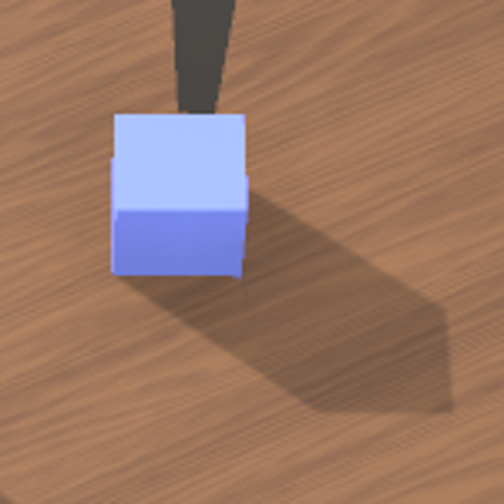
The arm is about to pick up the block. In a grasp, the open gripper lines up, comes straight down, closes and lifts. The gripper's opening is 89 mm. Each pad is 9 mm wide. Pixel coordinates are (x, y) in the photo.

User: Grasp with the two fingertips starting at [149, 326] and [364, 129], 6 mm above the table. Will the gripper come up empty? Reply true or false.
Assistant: true
